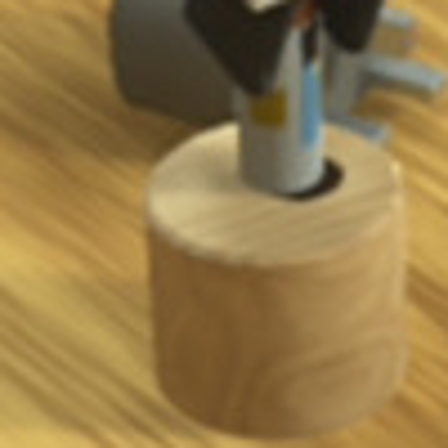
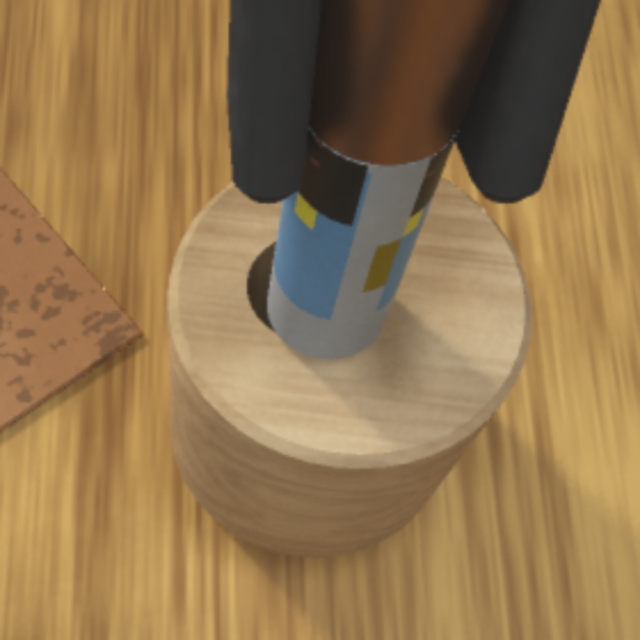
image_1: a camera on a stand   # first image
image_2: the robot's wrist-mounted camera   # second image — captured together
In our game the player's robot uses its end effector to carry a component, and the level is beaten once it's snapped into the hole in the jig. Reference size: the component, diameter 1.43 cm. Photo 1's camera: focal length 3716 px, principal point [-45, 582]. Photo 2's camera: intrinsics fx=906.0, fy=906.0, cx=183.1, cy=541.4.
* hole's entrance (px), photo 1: [300, 176]
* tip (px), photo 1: [279, 172]
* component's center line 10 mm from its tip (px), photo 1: [278, 122]
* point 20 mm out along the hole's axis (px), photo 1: [297, 76]
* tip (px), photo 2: [326, 308]
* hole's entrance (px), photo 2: [307, 287]
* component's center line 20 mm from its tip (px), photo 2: [356, 195]
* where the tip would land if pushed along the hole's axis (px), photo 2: [325, 310]
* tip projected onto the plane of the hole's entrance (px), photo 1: [280, 173]
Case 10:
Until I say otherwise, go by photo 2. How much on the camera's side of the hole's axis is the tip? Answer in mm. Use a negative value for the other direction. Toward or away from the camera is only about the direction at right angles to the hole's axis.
+2.5
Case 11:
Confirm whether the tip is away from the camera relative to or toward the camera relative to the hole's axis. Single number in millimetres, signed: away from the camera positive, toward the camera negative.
-2.5
